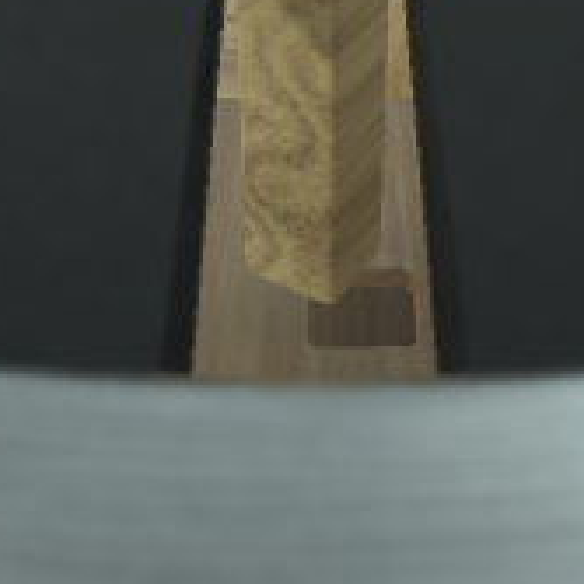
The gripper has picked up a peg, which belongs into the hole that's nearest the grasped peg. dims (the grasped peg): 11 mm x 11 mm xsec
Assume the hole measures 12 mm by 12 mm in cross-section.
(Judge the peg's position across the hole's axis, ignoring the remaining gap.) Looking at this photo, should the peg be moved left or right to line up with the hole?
It should be moved right.
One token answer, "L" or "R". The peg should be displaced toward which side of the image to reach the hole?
R
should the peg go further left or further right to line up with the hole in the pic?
further right
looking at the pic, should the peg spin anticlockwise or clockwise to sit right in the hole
anticlockwise
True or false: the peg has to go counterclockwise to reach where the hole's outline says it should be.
True.
